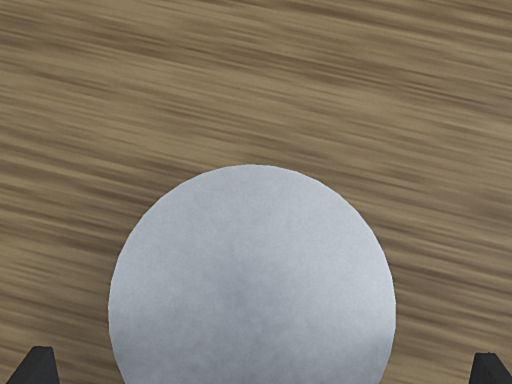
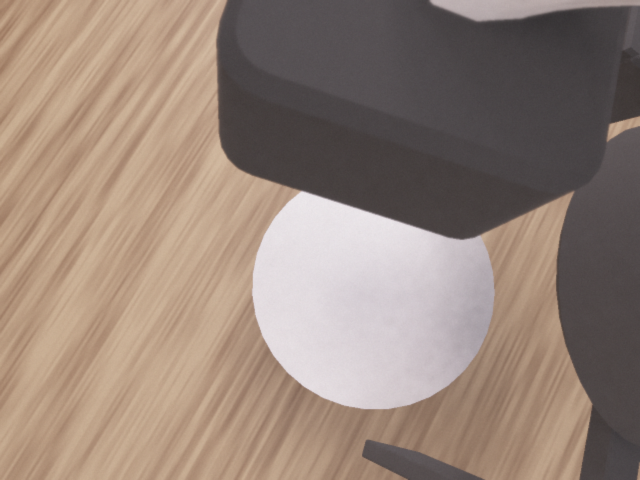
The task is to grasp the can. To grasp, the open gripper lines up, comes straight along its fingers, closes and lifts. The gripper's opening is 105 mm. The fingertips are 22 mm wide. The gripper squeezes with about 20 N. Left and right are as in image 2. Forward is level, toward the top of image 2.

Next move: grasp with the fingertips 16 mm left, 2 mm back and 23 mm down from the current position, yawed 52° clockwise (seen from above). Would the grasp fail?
No.
